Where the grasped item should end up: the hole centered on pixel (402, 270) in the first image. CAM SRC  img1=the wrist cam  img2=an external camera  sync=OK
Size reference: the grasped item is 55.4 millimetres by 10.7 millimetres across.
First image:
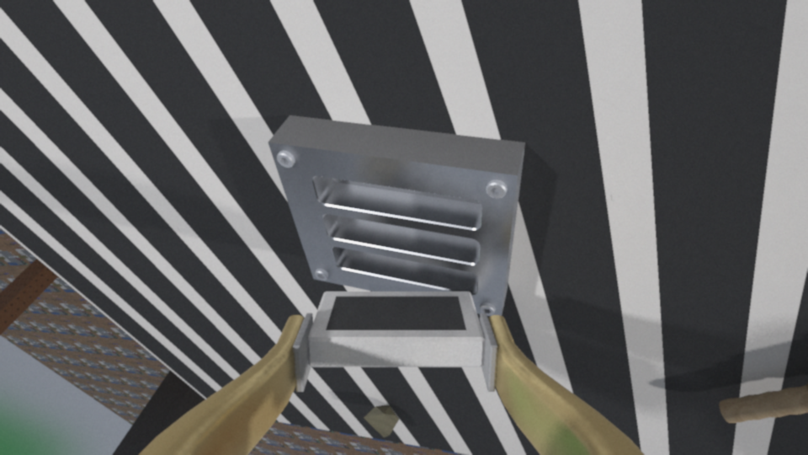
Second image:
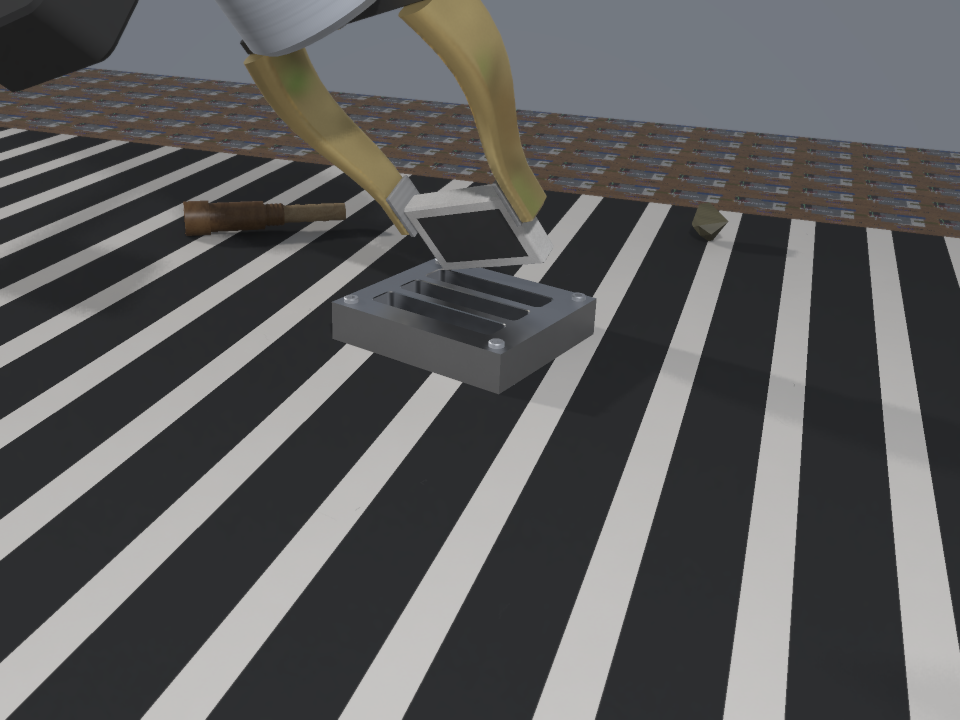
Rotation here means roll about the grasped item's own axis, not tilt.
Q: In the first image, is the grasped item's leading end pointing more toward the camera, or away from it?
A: Away
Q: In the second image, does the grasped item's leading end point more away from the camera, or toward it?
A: Away
